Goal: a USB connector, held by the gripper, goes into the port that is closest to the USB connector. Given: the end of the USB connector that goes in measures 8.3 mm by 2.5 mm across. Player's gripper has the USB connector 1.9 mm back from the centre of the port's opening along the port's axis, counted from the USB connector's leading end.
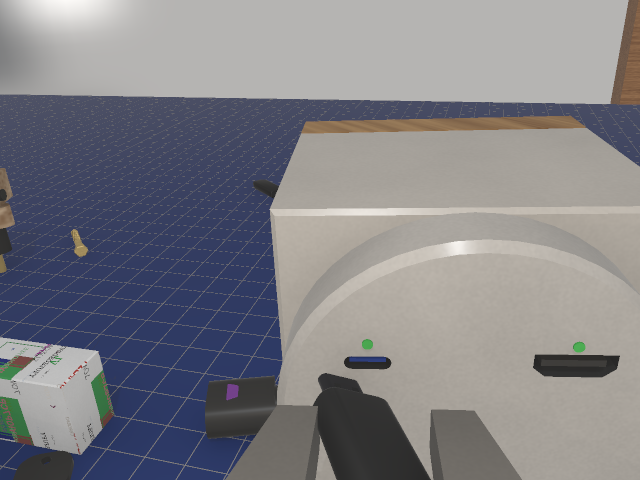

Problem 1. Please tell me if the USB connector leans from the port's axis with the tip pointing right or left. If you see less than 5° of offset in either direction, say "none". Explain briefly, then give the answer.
Tip at (337, 381)
20 mm back along its center line: (376, 464)
If it were straight, that would be at (331, 468)
The difference has a component of 45.4 px right
At about 6.64 px/mm, that's 45.4 / 6.64 = 6.8 mm
Its back end leans asin(6.8 / 20) = 20° that way, so its tip points left
Final answer: Left
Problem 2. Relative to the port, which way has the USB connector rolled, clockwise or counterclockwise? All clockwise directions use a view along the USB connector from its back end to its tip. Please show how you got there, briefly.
Across its tip, its midline runs from (334, 386) to (340, 375)
Matched to the port, that would run from (337, 386) to (337, 375)
So it's rolled about 29° clockwise
Final answer: Clockwise
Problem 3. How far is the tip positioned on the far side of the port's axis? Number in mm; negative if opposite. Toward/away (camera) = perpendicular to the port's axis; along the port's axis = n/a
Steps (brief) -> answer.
Tip at (337, 381), port at (367, 362)
Gap along the axis ≈ 1.9 mm
Pushed straight in, it lands at (338, 374)
Its miss has a component of 13.5 px to the far side
Scale that way ≈ 4.38 px/mm
Offset = 13.5 / 4.38 = 3.1 mm
Final answer: +3.1
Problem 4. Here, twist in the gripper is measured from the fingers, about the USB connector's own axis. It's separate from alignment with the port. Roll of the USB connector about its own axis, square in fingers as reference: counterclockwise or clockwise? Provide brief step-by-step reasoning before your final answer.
Across its tip, its midline runs from (334, 386) to (340, 375)
Square in the fingers, that would run from (337, 386) to (337, 375)
So it's rolled about 29° clockwise
Final answer: Clockwise
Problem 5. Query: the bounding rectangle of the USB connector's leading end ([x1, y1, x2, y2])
[317, 372, 357, 389]
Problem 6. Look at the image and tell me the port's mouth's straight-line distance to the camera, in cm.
10.6 cm
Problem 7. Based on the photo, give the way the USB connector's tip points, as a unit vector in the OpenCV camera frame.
[-0.27, -0.41, 0.87]
